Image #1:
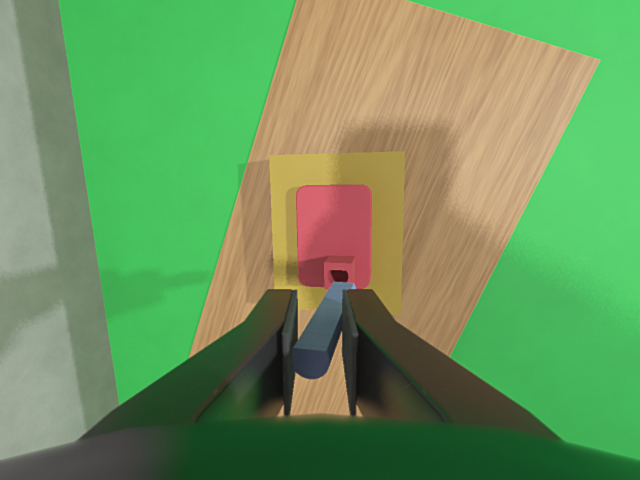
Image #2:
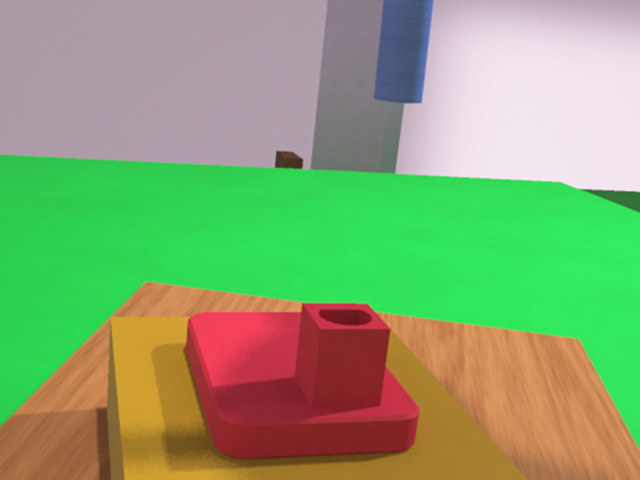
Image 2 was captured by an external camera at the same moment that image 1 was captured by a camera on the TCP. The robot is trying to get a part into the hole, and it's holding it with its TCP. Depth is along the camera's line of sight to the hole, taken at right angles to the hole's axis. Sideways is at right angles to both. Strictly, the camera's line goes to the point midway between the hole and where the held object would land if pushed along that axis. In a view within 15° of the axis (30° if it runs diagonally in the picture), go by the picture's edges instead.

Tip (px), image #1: (343, 289)
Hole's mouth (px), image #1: (337, 276)
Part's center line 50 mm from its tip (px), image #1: (322, 334)
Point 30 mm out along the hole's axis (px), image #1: (330, 291)
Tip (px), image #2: (397, 100)
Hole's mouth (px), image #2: (345, 315)
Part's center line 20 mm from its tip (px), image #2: (406, 14)
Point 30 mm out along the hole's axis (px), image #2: (359, 195)
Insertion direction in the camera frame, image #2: [-0.10, 0.96, 0.27]
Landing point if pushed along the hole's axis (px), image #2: (371, 302)
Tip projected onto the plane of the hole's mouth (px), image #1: (353, 262)

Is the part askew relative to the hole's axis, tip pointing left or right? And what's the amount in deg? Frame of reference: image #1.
Right, 1 degree

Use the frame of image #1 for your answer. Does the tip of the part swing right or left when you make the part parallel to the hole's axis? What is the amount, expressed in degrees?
Left, 1 degree

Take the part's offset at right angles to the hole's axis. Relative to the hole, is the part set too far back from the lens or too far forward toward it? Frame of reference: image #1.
Too far forward toward the lens, 12.2 mm.

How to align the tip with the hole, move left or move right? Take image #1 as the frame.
Left
